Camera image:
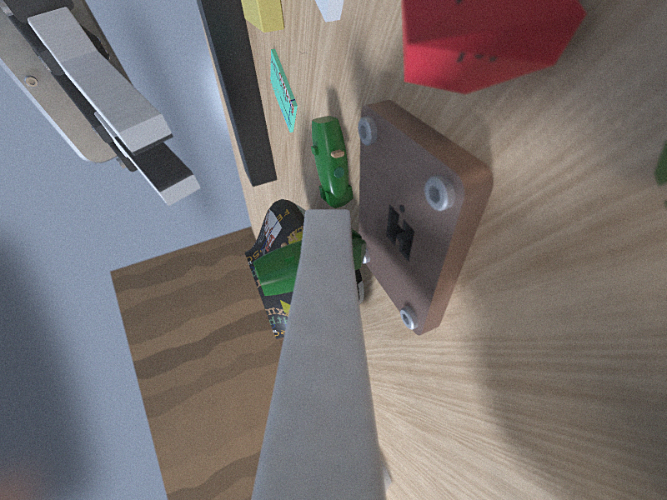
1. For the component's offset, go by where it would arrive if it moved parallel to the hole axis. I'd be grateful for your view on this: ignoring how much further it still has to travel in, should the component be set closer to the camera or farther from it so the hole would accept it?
closer

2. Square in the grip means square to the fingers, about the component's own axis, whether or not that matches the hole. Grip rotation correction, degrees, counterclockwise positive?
-5.9°

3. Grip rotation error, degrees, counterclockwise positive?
+5.9°

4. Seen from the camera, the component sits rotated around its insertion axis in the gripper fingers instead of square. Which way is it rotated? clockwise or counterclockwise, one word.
counterclockwise
